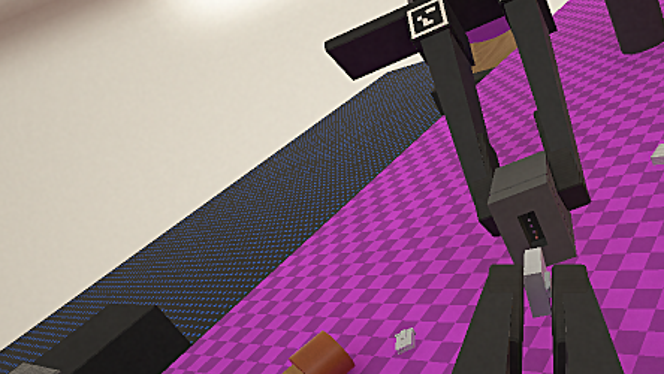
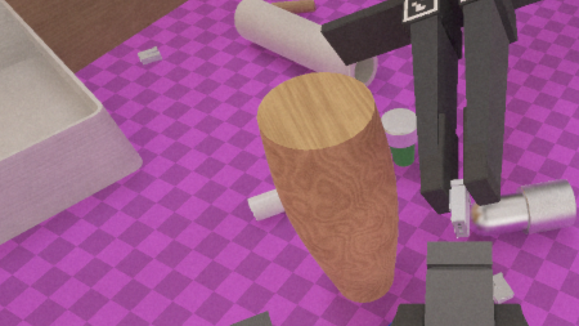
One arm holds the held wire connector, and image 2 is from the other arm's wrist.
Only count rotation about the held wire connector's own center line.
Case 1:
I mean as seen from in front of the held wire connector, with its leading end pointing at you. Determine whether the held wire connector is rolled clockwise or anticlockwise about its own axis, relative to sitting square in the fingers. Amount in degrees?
Clockwise, 13 degrees
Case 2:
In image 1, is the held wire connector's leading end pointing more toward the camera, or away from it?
Away
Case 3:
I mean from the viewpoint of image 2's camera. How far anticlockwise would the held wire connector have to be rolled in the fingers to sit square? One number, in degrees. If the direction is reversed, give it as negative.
+13
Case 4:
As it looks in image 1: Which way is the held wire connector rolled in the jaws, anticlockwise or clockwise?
Anticlockwise
